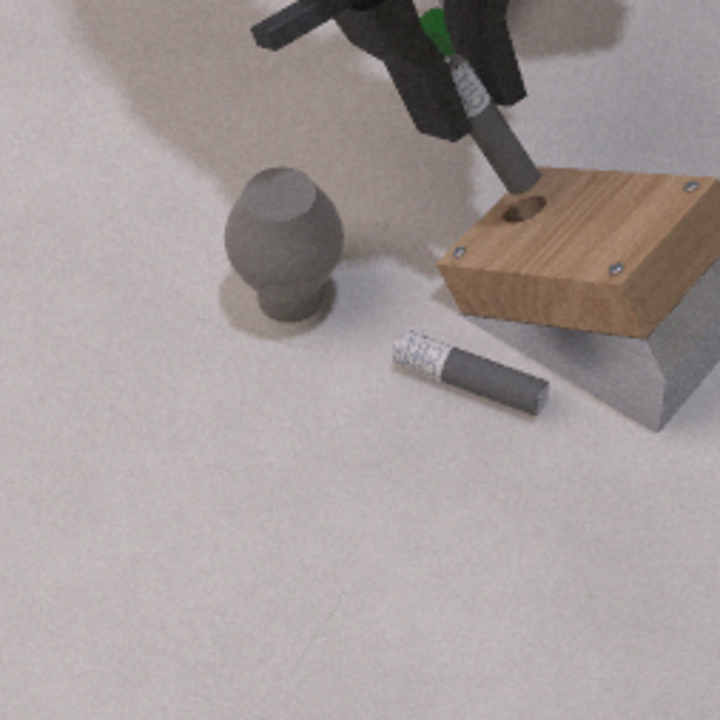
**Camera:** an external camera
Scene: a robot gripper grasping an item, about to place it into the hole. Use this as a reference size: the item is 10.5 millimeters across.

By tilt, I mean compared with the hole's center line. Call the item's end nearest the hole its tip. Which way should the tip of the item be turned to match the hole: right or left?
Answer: Left

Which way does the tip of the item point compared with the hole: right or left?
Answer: Right

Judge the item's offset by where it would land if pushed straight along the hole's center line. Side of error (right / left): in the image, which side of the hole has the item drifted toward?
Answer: Right

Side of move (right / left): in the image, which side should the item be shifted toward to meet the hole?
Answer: Left

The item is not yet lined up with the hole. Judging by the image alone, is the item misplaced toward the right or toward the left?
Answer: Toward the right

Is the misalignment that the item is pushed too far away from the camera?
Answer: No

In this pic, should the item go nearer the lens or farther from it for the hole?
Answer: Farther

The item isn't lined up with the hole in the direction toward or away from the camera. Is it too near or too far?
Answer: Too near
